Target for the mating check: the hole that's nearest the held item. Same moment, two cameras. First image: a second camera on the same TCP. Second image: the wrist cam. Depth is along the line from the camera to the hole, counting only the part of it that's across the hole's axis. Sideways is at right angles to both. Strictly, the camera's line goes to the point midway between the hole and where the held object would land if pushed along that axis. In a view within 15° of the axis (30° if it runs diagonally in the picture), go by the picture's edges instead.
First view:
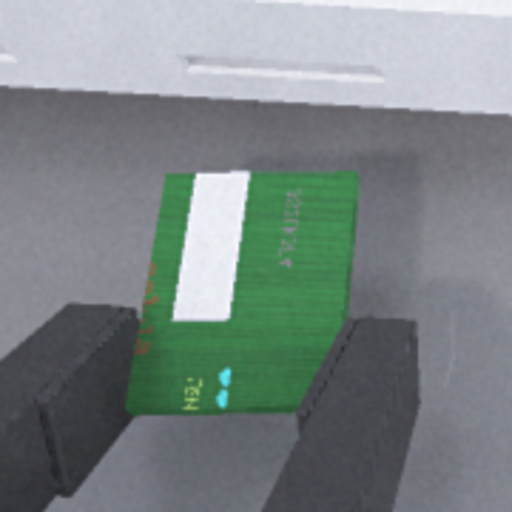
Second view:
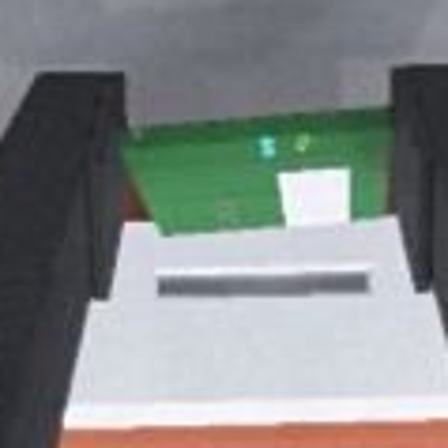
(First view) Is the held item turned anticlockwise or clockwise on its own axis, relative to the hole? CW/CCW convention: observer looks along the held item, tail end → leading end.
anticlockwise
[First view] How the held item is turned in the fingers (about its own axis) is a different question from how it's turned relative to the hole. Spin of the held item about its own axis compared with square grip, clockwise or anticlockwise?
anticlockwise
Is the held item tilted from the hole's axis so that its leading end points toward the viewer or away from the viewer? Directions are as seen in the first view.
away
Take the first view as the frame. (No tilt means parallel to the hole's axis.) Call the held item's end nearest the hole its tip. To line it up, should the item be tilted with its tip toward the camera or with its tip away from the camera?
Tilt it 4° with its tip toward the camera.
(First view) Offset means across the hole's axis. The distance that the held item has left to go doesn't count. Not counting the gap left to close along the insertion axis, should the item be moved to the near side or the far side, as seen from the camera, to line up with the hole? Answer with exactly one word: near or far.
near
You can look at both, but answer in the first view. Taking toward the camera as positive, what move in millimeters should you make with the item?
3.4 mm
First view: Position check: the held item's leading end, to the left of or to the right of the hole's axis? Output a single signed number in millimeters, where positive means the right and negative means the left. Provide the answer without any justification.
0.0
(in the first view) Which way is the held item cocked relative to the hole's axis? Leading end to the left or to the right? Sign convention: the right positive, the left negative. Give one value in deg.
-2
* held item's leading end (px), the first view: (264, 176)
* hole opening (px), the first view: (282, 69)
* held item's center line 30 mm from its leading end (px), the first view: (234, 395)
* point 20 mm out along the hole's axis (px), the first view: (258, 207)
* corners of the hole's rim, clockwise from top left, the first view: (182, 57), (376, 68), (379, 80), (189, 69)
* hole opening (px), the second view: (263, 281)
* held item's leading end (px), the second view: (272, 218)
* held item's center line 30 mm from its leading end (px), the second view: (256, 134)
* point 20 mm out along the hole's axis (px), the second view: (262, 231)
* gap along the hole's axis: 13.9 mm
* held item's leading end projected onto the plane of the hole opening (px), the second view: (272, 254)
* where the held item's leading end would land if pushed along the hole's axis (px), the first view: (280, 82)
